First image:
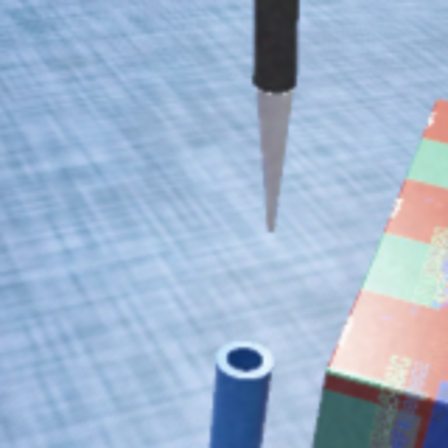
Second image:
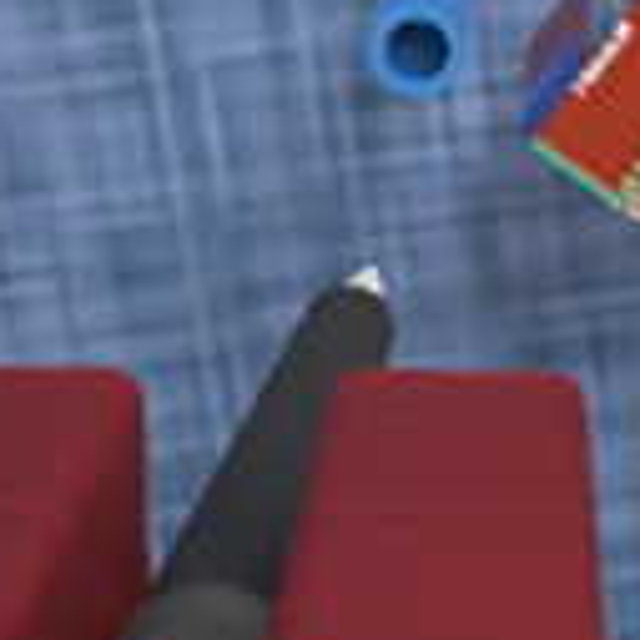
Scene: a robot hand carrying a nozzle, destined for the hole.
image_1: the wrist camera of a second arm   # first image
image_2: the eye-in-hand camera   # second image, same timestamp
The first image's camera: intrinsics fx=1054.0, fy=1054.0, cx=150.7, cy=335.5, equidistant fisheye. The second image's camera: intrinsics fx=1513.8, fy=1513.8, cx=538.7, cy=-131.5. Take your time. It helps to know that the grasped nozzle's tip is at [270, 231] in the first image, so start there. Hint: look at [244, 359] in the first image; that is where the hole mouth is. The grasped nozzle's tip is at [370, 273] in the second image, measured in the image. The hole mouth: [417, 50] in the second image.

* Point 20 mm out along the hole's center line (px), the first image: [251, 291]
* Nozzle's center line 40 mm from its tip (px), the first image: [275, 31]
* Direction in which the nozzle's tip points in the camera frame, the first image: [0.01, 0.91, 0.42]
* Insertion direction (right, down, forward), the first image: [-0.02, 0.77, 0.64]
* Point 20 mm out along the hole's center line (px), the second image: [405, 96]
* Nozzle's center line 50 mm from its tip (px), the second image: [324, 390]
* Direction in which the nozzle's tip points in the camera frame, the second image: [-0.04, 0.09, 1.00]
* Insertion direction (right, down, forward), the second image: [-0.01, -0.17, 0.99]
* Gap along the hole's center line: 44.2 mm
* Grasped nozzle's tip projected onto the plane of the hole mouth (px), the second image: [402, 134]
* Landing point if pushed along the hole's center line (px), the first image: [252, 394]
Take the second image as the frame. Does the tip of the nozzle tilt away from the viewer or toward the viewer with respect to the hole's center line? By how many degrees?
Away, 14.7°
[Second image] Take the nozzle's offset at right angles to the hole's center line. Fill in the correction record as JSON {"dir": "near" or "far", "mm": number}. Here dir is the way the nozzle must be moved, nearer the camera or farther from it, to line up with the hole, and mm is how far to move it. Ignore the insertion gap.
{"dir": "near", "mm": 12.2}
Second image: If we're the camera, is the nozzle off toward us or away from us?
away from us
